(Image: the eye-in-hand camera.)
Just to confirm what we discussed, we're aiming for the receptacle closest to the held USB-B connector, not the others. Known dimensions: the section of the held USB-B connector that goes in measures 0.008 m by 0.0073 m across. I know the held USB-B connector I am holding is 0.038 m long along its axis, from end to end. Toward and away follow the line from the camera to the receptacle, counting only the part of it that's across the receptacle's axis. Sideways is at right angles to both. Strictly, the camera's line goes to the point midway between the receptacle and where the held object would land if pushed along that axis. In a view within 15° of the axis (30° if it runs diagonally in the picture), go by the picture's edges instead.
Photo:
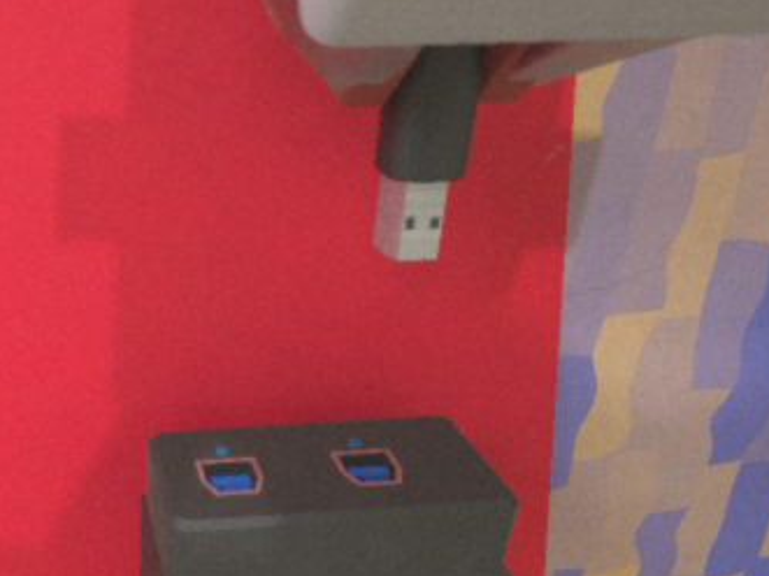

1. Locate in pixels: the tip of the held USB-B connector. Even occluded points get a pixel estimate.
(407, 252)
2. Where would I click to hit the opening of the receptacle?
(369, 467)
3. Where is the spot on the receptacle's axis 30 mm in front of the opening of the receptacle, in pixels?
(396, 303)
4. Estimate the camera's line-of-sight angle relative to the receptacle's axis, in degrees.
56°
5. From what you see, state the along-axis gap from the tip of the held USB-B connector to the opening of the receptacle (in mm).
37.2 mm
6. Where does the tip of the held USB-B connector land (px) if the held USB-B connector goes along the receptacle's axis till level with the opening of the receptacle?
(373, 459)
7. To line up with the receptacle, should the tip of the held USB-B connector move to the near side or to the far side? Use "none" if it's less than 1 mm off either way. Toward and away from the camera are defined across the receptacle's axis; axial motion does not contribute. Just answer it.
Near side
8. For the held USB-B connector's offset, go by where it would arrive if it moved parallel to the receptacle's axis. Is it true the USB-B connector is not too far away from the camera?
No
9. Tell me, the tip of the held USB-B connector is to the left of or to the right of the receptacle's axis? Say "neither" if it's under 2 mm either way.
neither
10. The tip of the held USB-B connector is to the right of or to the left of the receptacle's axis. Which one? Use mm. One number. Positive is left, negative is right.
-0.5
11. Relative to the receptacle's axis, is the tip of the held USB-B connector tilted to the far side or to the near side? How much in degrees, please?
Near side, 2°
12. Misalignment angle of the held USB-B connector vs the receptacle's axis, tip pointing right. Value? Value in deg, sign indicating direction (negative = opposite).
1
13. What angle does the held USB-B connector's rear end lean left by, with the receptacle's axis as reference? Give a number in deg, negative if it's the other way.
1
